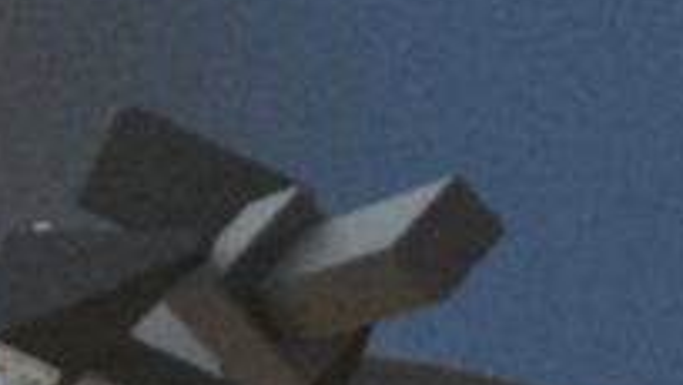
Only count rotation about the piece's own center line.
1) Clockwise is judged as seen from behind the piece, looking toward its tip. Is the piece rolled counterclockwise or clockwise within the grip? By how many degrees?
20° counterclockwise
